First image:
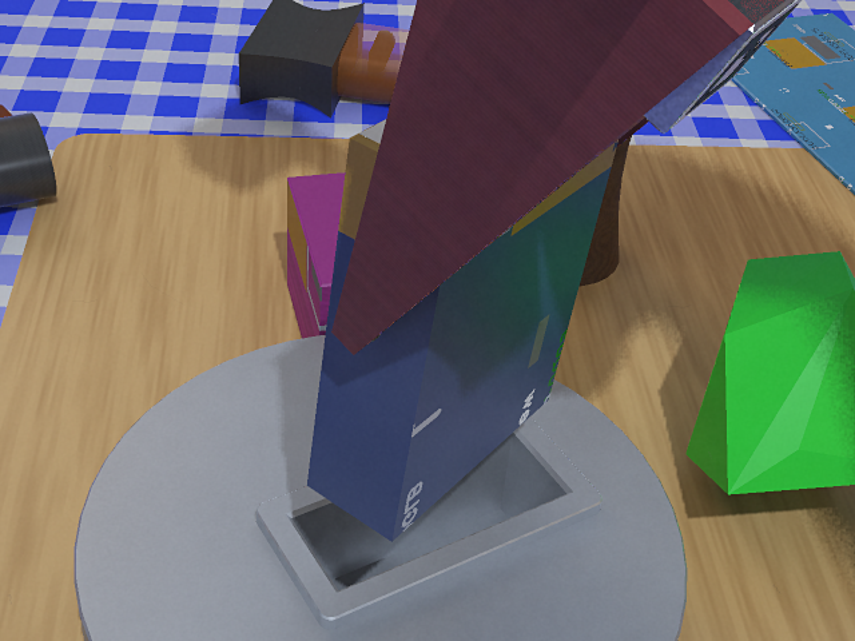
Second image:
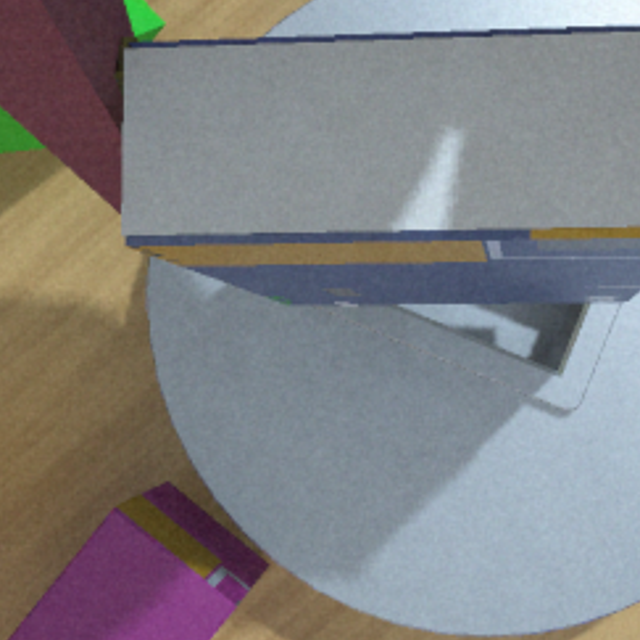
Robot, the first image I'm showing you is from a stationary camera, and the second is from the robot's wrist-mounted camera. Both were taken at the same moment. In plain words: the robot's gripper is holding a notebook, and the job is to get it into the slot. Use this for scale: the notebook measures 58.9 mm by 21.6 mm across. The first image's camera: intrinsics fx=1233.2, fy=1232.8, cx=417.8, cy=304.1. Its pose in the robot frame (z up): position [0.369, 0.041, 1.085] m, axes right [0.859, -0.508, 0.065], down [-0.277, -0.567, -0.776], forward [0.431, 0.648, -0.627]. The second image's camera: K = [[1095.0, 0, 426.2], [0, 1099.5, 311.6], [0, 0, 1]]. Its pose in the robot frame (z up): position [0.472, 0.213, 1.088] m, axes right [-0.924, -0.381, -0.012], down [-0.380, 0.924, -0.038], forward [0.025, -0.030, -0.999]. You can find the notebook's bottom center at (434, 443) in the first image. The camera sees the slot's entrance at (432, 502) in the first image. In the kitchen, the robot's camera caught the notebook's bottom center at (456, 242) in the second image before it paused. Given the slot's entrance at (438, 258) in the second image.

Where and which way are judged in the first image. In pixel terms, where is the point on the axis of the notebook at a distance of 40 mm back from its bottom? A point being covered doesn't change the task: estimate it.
(464, 293)
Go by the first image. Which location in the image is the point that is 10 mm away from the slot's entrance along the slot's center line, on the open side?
(435, 472)
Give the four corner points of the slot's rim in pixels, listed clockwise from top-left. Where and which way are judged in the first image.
(291, 515), (513, 429), (567, 490), (338, 587)
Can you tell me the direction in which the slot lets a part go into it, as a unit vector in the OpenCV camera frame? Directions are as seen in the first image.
[-0.07, 0.78, 0.63]
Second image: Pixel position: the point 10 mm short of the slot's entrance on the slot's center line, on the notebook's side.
(438, 254)
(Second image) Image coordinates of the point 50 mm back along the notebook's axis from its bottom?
(431, 190)
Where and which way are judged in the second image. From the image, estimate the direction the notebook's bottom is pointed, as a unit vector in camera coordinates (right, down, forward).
[0.09, 0.07, 0.99]
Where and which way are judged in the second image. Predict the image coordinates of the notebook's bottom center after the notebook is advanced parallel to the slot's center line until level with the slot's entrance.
(454, 254)
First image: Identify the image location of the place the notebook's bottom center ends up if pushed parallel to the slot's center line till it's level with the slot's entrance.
(427, 513)
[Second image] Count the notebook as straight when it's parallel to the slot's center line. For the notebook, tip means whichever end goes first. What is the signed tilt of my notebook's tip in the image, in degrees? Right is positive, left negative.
5°
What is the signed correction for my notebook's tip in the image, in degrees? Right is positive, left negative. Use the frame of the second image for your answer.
-5°
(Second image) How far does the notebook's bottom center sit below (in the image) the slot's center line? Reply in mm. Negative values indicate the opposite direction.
-0.9
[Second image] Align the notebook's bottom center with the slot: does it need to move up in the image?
no
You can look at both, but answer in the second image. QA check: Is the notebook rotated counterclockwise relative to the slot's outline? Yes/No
Yes
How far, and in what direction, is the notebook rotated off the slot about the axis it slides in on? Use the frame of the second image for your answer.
23 degrees counterclockwise
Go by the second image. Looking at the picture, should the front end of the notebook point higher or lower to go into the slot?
higher
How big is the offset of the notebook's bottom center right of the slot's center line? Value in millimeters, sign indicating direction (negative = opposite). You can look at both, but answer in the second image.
3.2
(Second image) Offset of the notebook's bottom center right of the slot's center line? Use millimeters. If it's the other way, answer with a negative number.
3.2
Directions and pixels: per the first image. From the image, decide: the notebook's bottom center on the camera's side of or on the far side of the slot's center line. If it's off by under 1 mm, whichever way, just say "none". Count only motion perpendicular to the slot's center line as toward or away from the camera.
camera's side
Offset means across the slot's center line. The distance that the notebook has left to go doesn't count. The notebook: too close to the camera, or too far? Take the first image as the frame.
Too close
